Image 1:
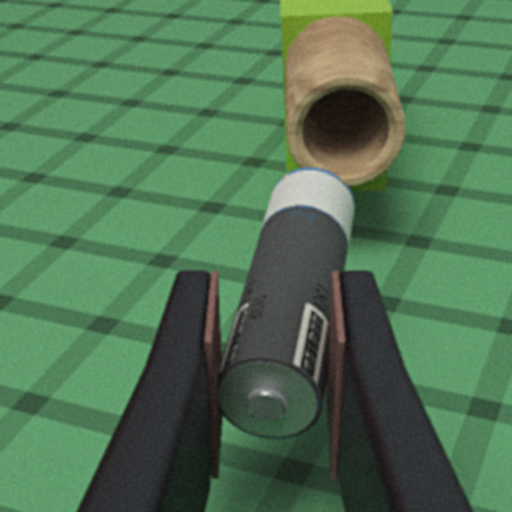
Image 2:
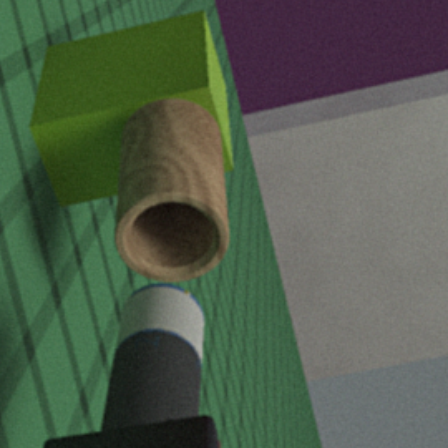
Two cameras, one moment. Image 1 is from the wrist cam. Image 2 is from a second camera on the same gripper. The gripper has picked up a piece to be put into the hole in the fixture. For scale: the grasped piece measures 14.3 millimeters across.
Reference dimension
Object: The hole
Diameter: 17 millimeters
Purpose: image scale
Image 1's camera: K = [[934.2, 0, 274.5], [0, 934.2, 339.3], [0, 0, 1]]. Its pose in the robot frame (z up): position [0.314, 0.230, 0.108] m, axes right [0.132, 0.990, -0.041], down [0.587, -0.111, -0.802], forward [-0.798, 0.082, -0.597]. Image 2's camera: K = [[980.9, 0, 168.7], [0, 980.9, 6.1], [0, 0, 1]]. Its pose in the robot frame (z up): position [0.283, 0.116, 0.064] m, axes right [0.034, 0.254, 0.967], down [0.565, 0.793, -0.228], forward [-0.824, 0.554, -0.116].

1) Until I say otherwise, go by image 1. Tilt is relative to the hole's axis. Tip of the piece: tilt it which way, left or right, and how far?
9° to the left
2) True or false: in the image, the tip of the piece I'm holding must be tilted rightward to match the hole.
False
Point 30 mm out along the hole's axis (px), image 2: [172, 354]
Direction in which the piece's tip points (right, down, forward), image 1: [0.15, -0.62, 0.77]
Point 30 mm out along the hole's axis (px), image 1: [356, 208]
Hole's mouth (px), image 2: [171, 239]
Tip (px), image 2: [162, 317]
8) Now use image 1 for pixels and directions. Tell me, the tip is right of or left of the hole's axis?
Left
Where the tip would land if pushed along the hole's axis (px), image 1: [308, 133]
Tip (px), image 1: [312, 204]
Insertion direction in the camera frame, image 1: [0.00, -0.60, 0.80]
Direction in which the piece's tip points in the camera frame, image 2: [0.07, -0.33, 0.94]
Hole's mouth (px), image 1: [346, 133]
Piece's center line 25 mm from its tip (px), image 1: [293, 288]
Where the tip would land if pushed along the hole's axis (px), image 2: [163, 211]
